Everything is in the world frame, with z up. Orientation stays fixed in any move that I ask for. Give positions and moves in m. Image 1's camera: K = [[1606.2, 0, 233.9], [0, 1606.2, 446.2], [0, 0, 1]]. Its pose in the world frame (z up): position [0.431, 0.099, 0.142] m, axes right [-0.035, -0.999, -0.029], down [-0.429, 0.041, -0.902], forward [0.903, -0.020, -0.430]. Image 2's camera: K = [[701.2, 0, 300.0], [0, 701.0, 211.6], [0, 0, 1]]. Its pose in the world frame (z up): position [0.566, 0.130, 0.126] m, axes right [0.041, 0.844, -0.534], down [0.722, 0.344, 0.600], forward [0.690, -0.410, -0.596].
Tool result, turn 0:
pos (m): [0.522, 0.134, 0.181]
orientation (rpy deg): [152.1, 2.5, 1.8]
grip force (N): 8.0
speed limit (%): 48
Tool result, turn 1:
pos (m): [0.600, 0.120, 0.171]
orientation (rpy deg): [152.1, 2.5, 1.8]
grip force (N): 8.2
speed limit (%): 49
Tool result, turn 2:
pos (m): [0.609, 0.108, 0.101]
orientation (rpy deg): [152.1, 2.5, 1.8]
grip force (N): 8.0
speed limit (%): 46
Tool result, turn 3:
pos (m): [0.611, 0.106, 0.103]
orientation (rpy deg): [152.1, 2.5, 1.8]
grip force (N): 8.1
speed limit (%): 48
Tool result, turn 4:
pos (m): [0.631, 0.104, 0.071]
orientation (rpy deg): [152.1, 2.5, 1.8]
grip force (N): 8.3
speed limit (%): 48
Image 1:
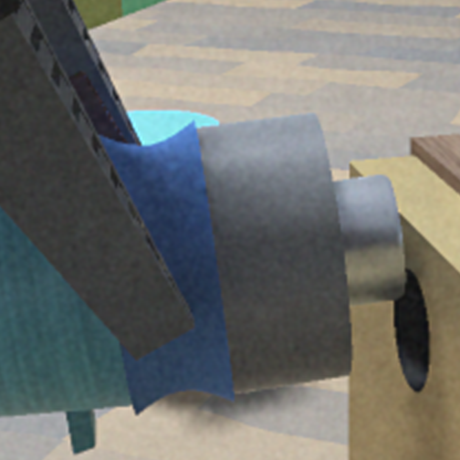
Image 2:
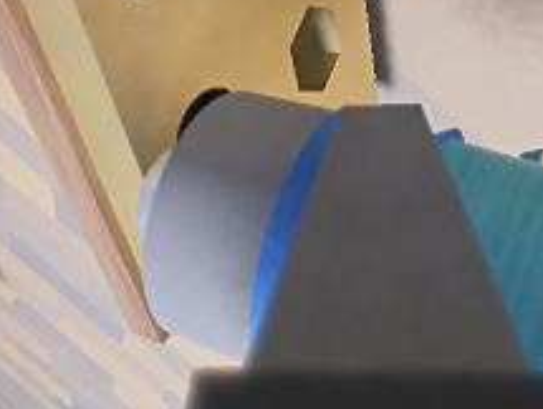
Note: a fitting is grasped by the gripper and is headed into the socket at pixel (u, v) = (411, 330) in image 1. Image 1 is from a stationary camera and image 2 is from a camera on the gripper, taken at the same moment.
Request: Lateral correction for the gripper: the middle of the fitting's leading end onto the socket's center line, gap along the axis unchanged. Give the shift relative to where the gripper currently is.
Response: [-0.001, 0.000, -0.013]
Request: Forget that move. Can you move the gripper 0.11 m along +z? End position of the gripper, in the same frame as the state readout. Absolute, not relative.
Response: [0.631, 0.104, 0.181]
